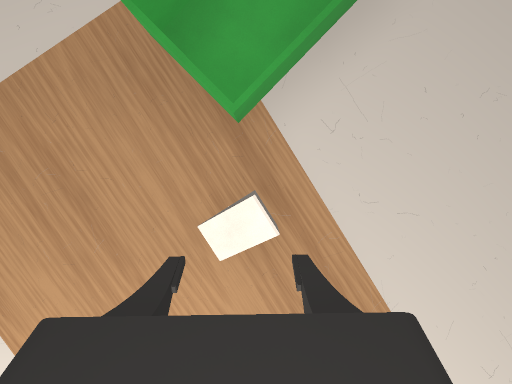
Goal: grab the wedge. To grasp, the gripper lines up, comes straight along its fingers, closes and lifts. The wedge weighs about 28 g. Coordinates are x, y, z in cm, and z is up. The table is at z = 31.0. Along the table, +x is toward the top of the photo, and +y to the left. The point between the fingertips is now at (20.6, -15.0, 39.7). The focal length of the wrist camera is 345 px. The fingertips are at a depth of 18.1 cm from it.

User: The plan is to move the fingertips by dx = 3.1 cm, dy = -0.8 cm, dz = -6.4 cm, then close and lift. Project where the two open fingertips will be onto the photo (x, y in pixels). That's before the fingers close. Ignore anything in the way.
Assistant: (214, 189) and (294, 188)

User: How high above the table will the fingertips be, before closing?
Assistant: 2.3 cm

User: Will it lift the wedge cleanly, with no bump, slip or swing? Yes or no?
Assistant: No
